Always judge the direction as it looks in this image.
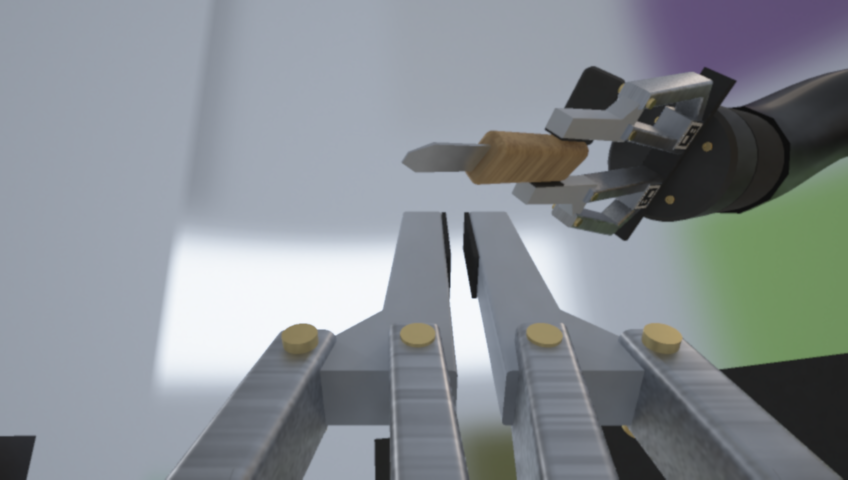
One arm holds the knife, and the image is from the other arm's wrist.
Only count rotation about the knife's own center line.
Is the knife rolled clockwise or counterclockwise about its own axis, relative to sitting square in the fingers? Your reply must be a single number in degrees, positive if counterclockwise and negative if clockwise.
-15
